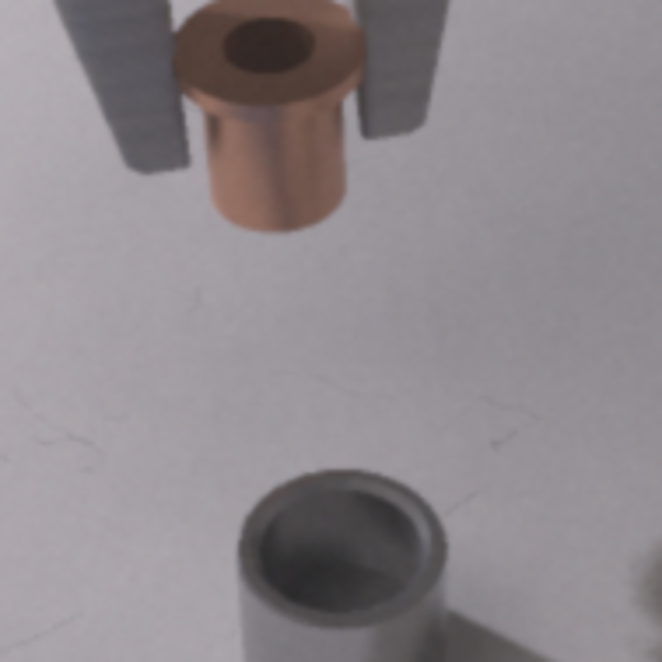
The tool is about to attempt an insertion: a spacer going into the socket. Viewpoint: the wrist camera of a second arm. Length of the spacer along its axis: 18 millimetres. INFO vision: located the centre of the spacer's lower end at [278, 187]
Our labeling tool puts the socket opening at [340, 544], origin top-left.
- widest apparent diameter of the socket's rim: 163 px
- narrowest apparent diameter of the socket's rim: 122 px
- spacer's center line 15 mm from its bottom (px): [270, 71]
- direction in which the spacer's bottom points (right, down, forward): [0.04, 0.68, 0.73]
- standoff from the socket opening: 15 mm
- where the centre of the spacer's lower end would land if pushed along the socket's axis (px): [283, 297]
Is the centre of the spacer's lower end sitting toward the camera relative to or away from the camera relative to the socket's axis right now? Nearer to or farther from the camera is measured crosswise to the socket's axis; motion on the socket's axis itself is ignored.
away
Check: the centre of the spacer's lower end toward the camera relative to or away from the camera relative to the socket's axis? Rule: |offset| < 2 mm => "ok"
away
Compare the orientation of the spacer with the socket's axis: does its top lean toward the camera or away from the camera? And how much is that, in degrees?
0°
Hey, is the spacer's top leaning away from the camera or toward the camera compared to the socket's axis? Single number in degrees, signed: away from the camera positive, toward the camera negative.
0
